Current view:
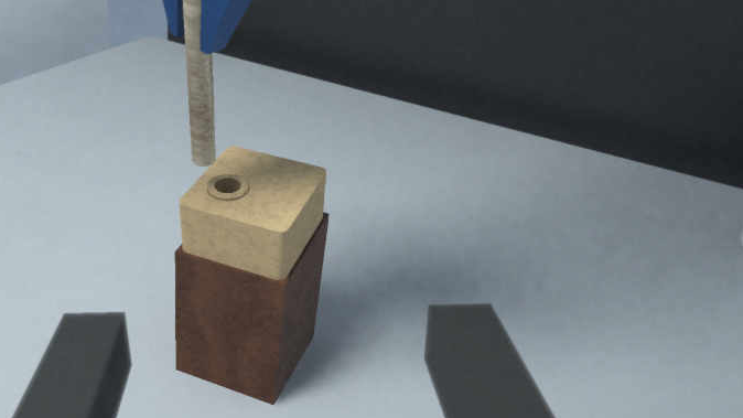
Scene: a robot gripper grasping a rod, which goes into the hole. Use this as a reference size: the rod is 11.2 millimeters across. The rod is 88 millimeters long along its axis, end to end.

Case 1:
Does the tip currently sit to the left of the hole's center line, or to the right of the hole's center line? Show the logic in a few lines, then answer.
Tip at (203, 161), hole at (227, 185)
Gap along the axis ≈ 13.4 mm
Pushed straight in, it lands at (205, 185)
Its miss has a component of 22.6 px left
Scale that way ≈ 2.07 px/mm
Offset = 22.6 / 2.07 = 10.9 mm
Answer: Left
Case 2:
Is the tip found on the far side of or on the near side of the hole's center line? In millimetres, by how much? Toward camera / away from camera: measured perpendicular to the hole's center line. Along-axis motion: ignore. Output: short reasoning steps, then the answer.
Tip at (203, 161), hole at (227, 185)
Gap along the axis ≈ 13.4 mm
Pushed straight in, it lands at (205, 185)
Its miss has a component of 1.2 px to the far side
Scale that way ≈ 1.17 px/mm
Offset = 1.2 / 1.17 = 1.0 mm
Answer: 1.0 mm to the far side
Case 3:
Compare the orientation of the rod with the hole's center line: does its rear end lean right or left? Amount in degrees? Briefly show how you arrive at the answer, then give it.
Tip at (203, 161)
50 mm back along its center line: (199, 62)
If it were straight, that would be at (199, 62)
The difference has a component of 0.4 px right
At about 2.35 px/mm, that's 0.4 / 2.35 = 0.2 mm
Its rear end leans asin(0.2 / 50) = 0° that way
Answer: 0°
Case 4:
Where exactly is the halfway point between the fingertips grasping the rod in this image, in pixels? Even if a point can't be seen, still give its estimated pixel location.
(196, 42)
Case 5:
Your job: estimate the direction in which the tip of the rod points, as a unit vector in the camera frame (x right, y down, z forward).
[-0.01, 0.78, 0.62]
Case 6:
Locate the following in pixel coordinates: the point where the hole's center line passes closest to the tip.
(227, 162)
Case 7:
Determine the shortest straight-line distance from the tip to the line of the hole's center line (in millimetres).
11.0
